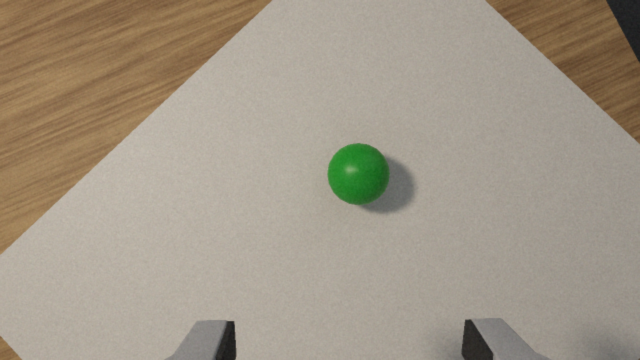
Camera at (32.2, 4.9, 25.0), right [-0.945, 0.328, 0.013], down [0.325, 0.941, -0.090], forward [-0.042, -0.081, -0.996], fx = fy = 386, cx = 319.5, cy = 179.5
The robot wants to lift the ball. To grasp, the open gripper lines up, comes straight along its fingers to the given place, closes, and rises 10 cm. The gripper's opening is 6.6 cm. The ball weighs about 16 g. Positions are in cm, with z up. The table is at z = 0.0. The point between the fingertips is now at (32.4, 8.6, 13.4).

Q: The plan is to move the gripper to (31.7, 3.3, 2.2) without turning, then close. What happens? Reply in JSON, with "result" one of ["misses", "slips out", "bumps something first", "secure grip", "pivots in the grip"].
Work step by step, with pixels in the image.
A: Open fingertips: (257, 186) and (369, 186)
Their height above the table: 2.2 cm
Way in: a finger hits the ball at (373, 182).
Answer: {"result": "bumps something first"}
